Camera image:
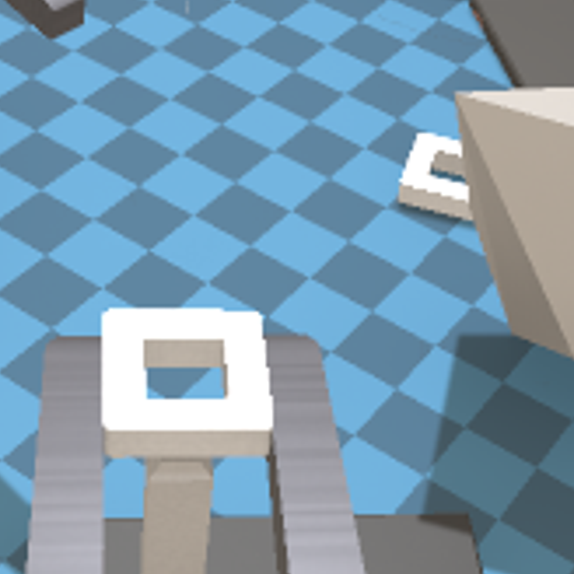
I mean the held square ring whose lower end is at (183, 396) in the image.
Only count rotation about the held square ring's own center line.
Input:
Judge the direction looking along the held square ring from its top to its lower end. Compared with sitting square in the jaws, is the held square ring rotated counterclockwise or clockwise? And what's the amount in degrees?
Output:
0 degrees
